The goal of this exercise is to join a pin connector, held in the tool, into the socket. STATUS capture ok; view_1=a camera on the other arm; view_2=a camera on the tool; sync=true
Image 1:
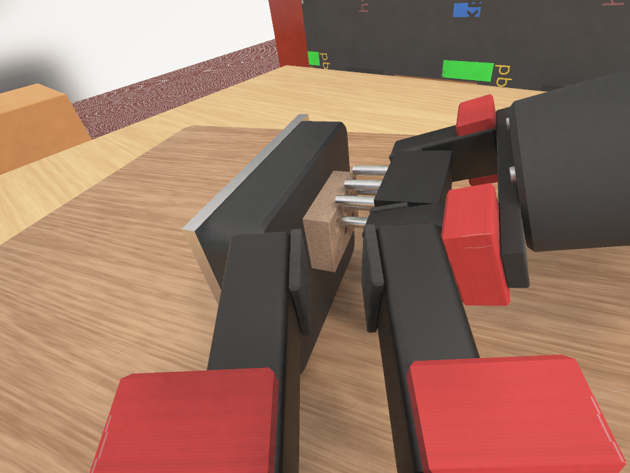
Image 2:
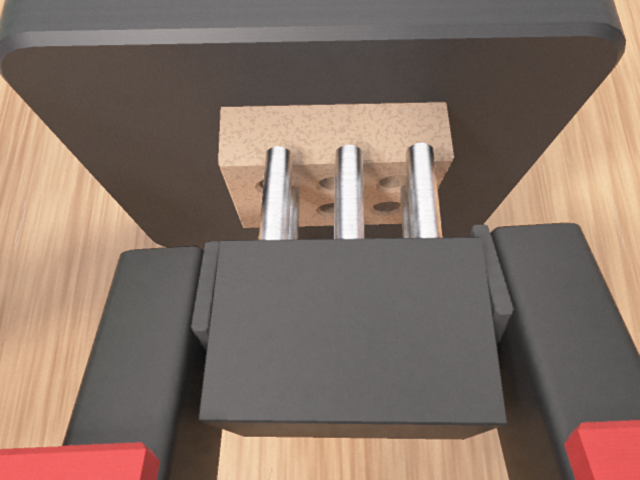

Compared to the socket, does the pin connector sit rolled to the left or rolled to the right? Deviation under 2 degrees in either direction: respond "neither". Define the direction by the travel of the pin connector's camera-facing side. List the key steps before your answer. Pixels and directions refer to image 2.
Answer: Across its tip, its midline runs from (275, 174) to (425, 171)
Matched to the socket, that would run from (274, 171) to (424, 174)
So it's rolled about 4° to the left
Answer: left
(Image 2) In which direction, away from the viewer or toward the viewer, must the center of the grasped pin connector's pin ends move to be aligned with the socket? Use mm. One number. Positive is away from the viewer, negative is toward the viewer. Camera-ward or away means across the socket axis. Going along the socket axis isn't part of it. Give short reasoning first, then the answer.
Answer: Image 2: tip at (349, 172), socket at (334, 198)
Image 1: tip at (348, 194), socket at (346, 220)
Let g be the gap along the axis, d the offset away from image 2's camera, and s the offset to the right in image 2
s ≈ 3.2 mm
In image 2 it looks -4.6 mm out along the axis: 0.91 g + 0.42 d - 0.01 s = -4.6
In image 1 it looks -12.4 mm across the axis (down is positive): 0.73 d - 0.68 s = -12.4
Solving: g = 1.4 mm, d = -14.0 mm
Answer: 14.0
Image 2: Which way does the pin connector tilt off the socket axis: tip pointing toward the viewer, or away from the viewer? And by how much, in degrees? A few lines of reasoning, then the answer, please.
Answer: Tip at (349, 172)
30 mm back along its center line: (350, 334)
If it were straight, that would be at (358, 338)
The difference has a component of 2.9 px toward the viewer
At about 1.01 px/mm, that's 2.9 / 1.01 = 2.9 mm
Its back end leans asin(2.9 / 30) = 6° that way, so its tip points away from the viewer
Answer: away, 6 degrees
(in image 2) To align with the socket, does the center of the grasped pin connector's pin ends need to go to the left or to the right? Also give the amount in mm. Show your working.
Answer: Tip at (349, 172), socket at (334, 198)
Gap along the axis ≈ 1.5 mm
Pushed straight in, it lands at (348, 165)
Its miss has a component of 16.3 px to the right
Scale that way ≈ 5.09 px/mm
Offset = 16.3 / 5.09 = 3.2 mm
Answer: left, 3.2 mm
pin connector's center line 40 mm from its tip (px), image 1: (436, 199)
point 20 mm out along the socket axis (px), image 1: (385, 225)
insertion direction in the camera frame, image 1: [-0.93, -0.13, 0.35]
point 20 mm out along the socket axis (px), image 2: (338, 291)
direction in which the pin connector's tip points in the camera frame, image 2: [0.02, -0.90, 0.43]
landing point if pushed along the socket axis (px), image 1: (345, 194)
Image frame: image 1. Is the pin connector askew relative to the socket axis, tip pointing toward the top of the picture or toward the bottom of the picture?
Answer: down
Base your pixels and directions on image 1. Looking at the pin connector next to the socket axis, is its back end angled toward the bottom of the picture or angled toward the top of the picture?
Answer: up
